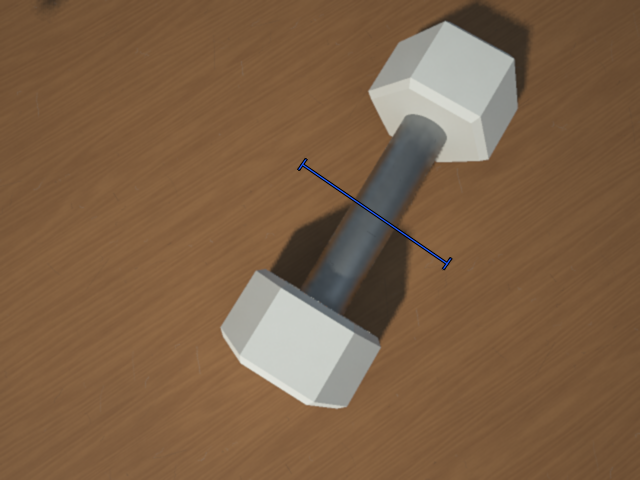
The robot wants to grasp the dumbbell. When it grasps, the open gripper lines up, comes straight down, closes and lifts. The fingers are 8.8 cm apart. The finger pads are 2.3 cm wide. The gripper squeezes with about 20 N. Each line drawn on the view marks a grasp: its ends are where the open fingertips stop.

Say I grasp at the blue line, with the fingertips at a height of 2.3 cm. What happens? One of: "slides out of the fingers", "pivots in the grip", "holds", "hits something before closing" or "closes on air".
holds
